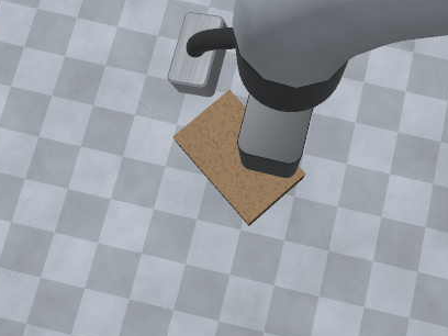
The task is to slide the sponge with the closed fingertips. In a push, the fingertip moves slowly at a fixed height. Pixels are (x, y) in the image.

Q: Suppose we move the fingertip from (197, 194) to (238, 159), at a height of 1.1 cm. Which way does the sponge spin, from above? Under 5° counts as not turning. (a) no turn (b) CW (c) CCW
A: a
